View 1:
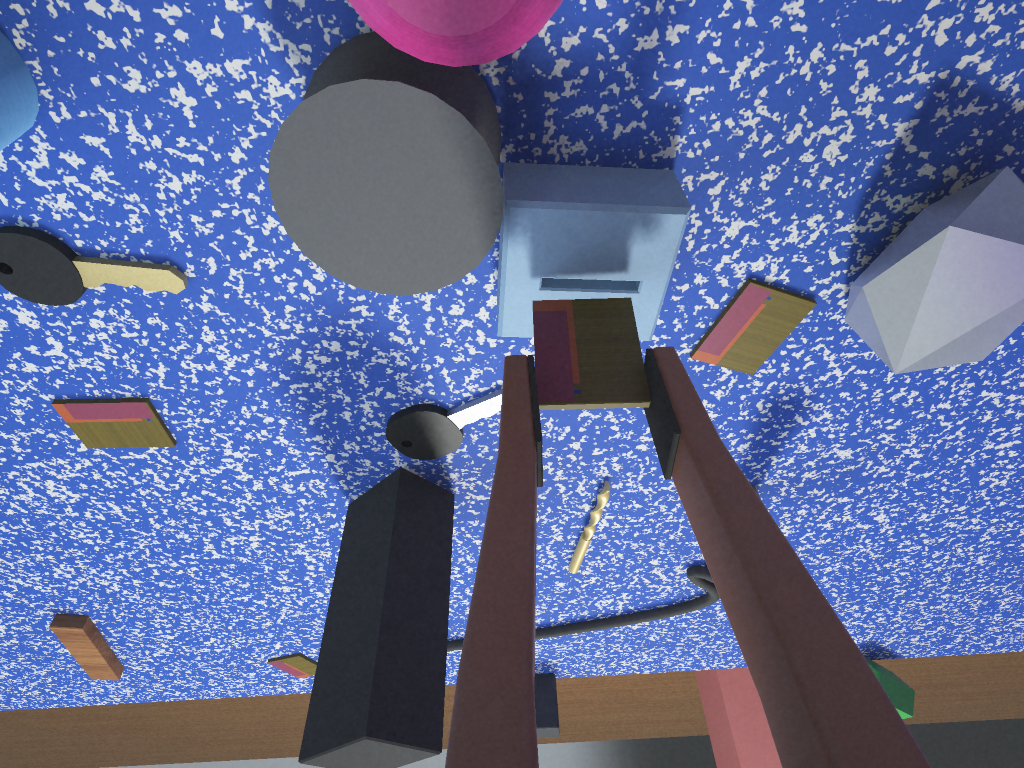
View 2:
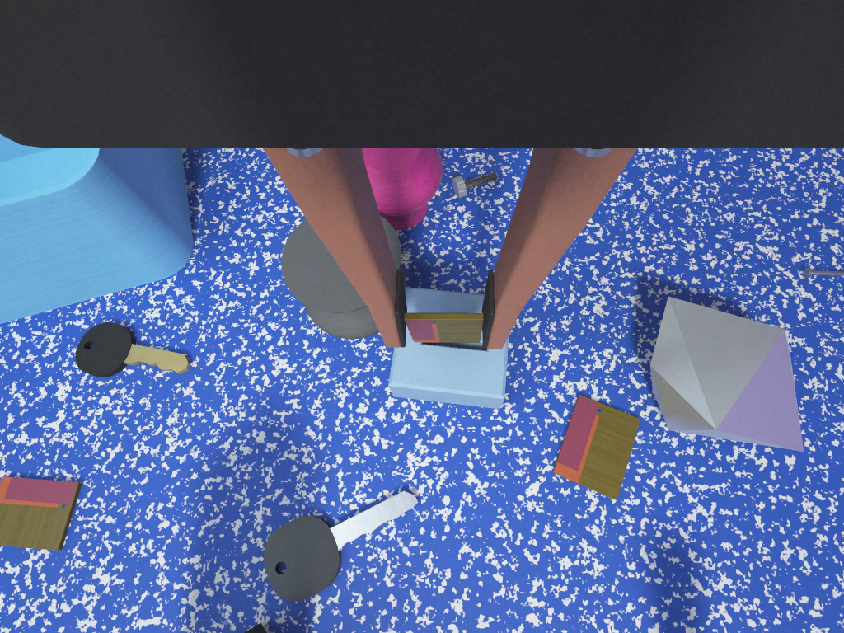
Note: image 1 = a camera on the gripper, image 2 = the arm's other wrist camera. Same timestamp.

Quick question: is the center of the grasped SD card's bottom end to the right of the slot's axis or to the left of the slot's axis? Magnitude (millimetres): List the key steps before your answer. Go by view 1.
Leading end at [581, 301], slot at [590, 285]
Gap along the axis ≈ 5.5 mm
Pushed straight in, it lands at [579, 288]
Its miss has a component of 12.1 px left
Scale that way ≈ 4.02 px/mm
Offset = 12.1 / 4.02 = 3.0 mm
So: left, 3.0 mm

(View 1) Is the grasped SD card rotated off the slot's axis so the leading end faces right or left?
right

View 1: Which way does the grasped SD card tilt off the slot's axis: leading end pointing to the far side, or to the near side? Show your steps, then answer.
Leading end at [581, 301]
30 mm back along its center line: [592, 398]
If it were straight, that would be at [596, 389]
The difference has a component of 9.2 px to the far side
At about 3.21 px/mm, that's 9.2 / 3.21 = 2.9 mm
Its rear end leans asin(2.9 / 30) = 6° that way, so its leading end points to the near side
So: near side

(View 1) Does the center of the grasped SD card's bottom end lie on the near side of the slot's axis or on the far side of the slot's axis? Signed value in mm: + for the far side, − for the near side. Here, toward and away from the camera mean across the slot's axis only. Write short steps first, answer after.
View 1: leading end at [581, 301], slot at [590, 285]
View 2: leading end at [446, 339], slot at [454, 343]
Let g be the gap along the axis, d the offset away from view 1's camera, and s the offset to the right in view 1
s ≈ -3.0 mm
In view 1 it looks 3.3 mm out along the axis: 0.6 g + 0.8 d + 0.01 s = 3.3
In view 2 it looks 1.1 mm out along the axis: 0.32 g - 0.92 d + 0.21 s = 1.1
Solving: g = 5.5 mm, d = 0.0 mm
So: 0.0

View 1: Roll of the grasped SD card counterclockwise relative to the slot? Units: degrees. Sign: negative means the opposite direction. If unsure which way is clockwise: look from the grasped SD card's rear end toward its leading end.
6
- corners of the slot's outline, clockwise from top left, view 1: [542, 279], [640, 282], [638, 291], [541, 288]
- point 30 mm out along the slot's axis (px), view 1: [607, 368]
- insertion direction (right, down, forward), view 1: [-0.03, -0.71, 0.70]
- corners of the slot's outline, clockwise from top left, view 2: [422, 336], [488, 342], [487, 350], [421, 343]
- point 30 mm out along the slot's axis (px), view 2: [455, 313]
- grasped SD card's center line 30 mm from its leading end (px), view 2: [443, 317]
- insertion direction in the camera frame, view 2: [0.05, 0.37, 0.93]
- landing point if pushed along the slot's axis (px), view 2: [446, 344]
